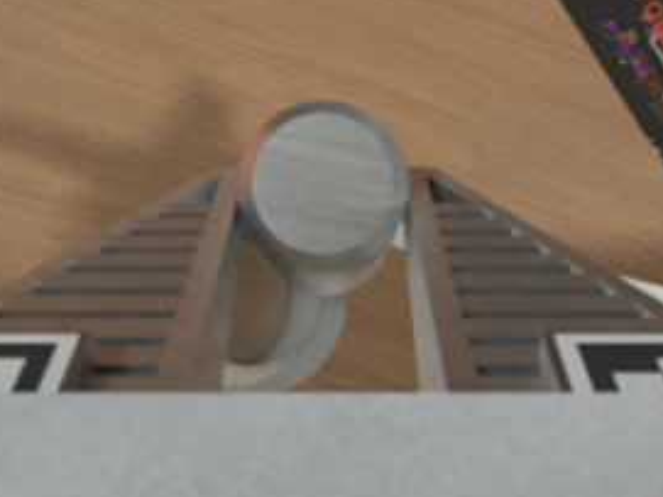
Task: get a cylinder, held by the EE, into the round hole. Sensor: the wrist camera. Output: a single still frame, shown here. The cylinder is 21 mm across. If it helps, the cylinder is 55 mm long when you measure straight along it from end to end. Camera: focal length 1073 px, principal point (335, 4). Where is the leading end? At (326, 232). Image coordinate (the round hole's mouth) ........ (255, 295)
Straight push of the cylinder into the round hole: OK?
Not yet. Swing the cylinder's tail end 14 degrees right, pivoting on its leading end. Shift the cylinder 11.6 mm left and 10.3 mm down in the image. Then guide it straight in.
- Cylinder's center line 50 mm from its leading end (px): (323, 188)
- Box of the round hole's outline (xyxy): [188, 227, 320, 366]
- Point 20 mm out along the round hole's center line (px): (277, 292)

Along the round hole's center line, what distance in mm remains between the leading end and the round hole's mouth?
Can't tell exactly when looking along the axis: probably 0 to 19 mm. A look from the side would settle it.
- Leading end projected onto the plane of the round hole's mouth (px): (323, 233)
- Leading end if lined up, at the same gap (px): (257, 295)
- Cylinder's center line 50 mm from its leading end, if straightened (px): (416, 200)
